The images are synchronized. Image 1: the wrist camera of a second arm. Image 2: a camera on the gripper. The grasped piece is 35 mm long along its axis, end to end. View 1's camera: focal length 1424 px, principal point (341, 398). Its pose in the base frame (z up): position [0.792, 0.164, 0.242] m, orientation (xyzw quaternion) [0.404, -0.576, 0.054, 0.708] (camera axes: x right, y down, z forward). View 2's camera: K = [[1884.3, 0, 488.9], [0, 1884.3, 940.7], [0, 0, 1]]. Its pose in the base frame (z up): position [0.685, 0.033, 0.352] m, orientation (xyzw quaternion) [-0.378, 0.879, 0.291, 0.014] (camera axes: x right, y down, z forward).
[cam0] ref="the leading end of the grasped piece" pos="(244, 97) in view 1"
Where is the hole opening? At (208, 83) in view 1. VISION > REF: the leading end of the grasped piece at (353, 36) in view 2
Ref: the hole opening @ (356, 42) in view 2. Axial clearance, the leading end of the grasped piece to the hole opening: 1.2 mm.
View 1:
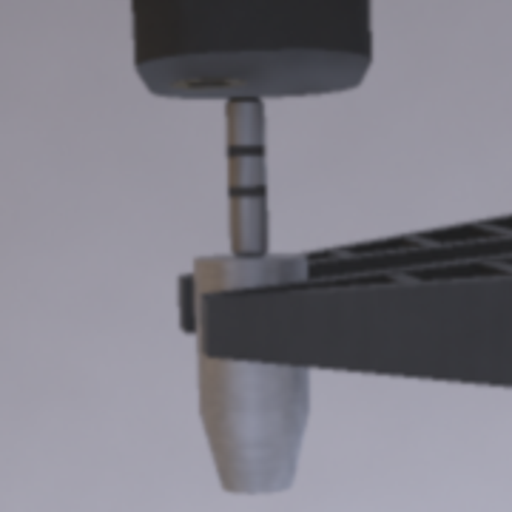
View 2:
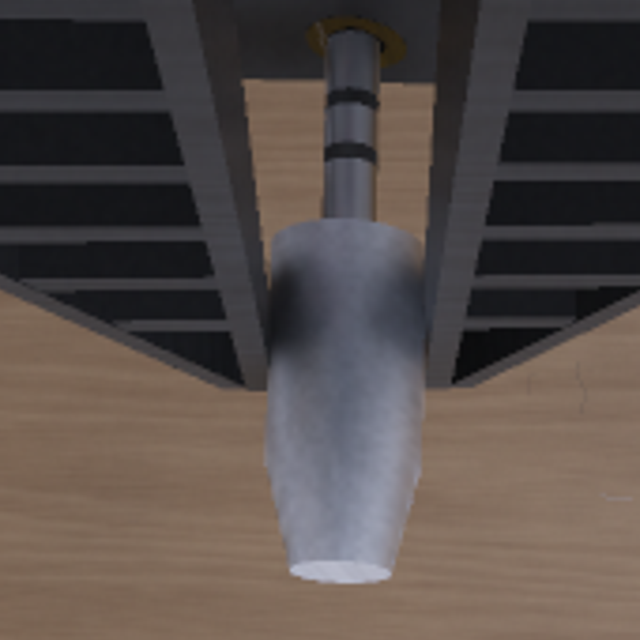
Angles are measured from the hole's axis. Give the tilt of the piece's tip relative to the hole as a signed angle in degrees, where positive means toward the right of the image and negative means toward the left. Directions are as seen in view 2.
-4°

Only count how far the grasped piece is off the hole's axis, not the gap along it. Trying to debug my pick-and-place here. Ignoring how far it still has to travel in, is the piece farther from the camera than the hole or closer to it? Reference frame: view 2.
Closer

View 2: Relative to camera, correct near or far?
Far

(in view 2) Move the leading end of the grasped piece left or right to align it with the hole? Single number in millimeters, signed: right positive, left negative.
0

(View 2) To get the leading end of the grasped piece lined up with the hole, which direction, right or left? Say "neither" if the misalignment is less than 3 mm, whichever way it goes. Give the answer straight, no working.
neither

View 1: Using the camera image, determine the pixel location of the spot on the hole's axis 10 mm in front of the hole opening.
(213, 199)

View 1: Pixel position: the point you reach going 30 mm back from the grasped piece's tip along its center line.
(255, 432)

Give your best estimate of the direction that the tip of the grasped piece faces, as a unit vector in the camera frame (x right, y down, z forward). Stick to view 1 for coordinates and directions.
[-0.02, -0.99, -0.16]

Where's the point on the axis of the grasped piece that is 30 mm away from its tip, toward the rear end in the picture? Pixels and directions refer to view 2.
(342, 495)

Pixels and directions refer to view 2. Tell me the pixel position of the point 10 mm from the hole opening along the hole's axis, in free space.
(342, 190)

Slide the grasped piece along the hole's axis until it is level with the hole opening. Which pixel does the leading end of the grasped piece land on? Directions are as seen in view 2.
(355, 18)

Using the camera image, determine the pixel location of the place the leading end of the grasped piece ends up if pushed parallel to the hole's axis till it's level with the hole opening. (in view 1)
(244, 83)

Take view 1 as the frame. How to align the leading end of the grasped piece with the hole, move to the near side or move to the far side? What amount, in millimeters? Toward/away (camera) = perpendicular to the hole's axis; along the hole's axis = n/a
Near side, 1 mm
